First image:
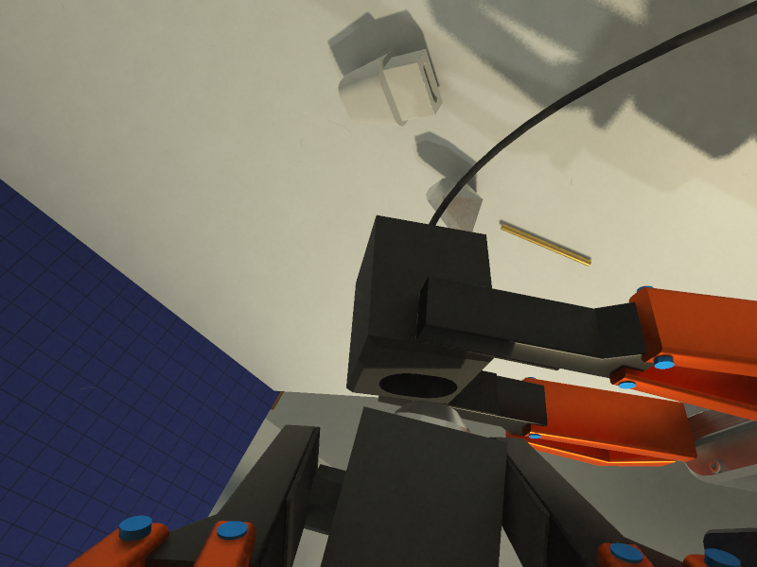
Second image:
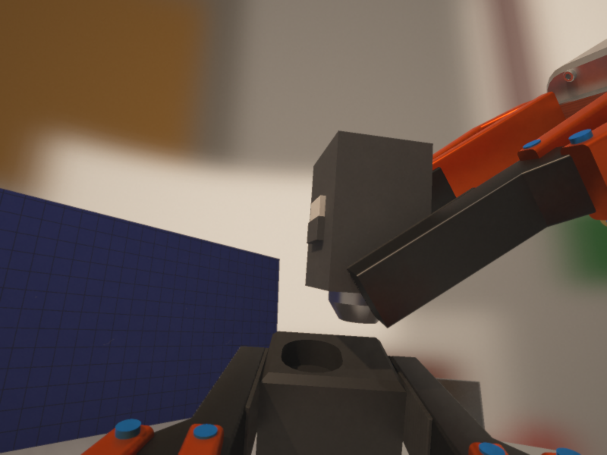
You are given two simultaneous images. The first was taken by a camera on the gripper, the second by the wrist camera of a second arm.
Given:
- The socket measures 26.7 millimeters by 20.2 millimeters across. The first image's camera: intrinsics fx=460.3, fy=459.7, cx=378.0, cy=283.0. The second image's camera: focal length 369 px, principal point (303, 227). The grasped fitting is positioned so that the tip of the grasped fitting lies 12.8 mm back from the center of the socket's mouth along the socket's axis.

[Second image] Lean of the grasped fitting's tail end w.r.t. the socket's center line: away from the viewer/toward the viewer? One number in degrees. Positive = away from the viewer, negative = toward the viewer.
11
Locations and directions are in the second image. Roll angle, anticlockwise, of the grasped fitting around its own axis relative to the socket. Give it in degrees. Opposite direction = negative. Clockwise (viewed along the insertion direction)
10
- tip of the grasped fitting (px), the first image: (432, 410)
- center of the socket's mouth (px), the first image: (418, 386)
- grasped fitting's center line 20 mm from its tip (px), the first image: (420, 479)
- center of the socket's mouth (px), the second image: (311, 354)
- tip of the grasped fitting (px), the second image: (357, 320)
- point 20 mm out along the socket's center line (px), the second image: (315, 295)
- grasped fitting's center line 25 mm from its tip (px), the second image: (361, 245)
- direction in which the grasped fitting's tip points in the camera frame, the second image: [-0.07, 0.99, -0.13]
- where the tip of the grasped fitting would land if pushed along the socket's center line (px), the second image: (354, 357)
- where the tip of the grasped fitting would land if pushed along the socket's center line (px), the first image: (432, 370)
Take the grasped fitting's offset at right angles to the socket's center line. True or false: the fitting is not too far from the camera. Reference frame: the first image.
True
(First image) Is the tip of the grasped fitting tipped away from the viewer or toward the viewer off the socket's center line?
away
